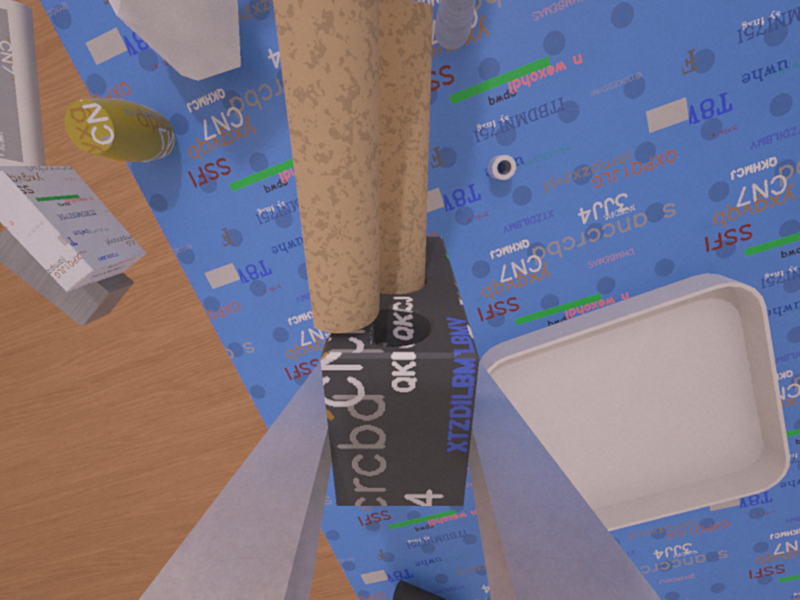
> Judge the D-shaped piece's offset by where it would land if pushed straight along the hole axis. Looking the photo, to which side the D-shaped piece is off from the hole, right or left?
Left
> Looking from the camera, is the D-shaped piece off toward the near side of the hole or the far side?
Far side
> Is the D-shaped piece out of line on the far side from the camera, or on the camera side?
On the far side from the camera, 1.6 mm.
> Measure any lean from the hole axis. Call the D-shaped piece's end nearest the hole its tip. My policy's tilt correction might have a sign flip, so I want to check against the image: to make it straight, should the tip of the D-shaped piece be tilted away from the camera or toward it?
The tip should be tilted toward the camera.
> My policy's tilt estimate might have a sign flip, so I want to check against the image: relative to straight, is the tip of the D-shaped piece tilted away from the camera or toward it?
The tip is tilted away from the camera.
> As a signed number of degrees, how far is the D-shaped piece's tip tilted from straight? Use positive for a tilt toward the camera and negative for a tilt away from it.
-9.0°
